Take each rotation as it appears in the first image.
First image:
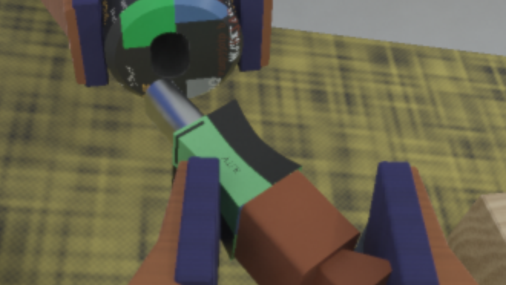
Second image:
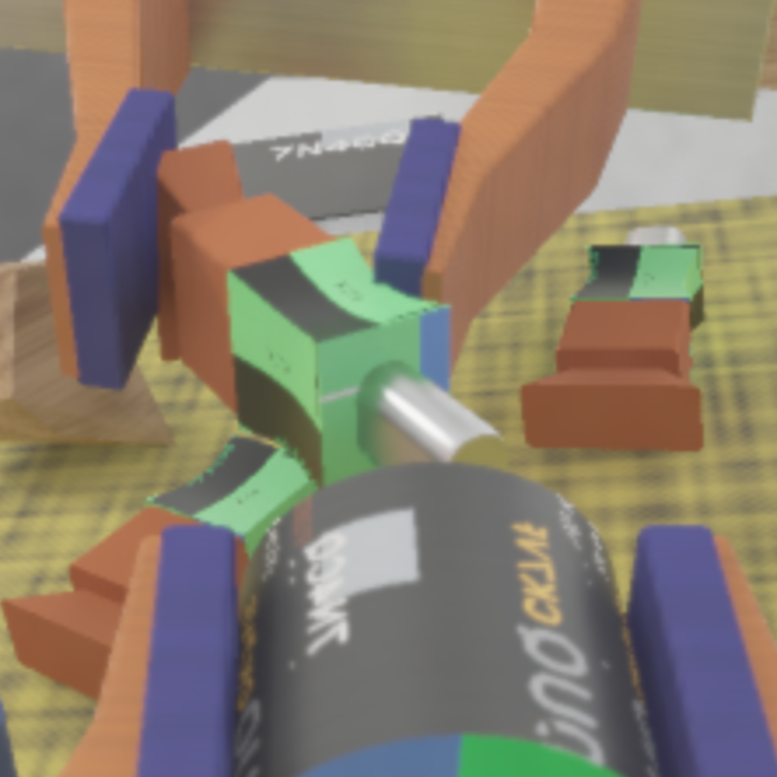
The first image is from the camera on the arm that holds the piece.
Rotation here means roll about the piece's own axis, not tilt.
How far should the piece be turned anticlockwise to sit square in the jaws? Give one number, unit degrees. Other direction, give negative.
5
